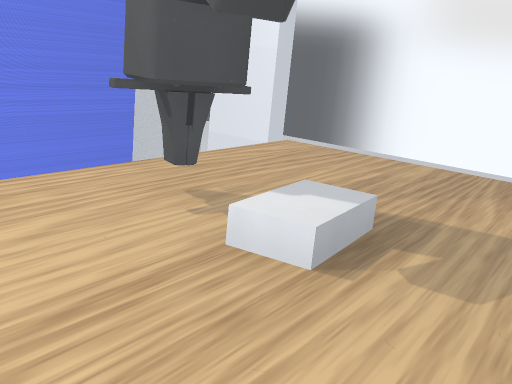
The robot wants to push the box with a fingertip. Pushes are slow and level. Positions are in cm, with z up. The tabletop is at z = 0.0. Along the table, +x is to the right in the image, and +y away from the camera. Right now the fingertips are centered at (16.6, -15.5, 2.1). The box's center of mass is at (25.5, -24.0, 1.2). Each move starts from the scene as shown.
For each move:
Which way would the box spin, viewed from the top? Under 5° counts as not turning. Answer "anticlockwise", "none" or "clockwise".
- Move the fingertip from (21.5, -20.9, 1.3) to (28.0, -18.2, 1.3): clockwise
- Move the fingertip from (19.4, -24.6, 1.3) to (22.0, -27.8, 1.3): anticlockwise
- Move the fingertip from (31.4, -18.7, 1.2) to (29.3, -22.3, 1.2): clockwise
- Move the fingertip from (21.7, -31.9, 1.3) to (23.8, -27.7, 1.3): none
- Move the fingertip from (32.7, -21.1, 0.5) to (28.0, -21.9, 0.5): anticlockwise
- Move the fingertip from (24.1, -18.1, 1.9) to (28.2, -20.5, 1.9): clockwise
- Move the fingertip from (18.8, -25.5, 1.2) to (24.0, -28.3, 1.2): anticlockwise
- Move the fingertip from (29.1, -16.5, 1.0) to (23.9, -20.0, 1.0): anticlockwise
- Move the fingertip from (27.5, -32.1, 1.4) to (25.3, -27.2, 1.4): clockwise
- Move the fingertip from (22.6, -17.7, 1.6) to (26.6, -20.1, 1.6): clockwise
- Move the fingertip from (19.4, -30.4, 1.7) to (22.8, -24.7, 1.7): clockwise
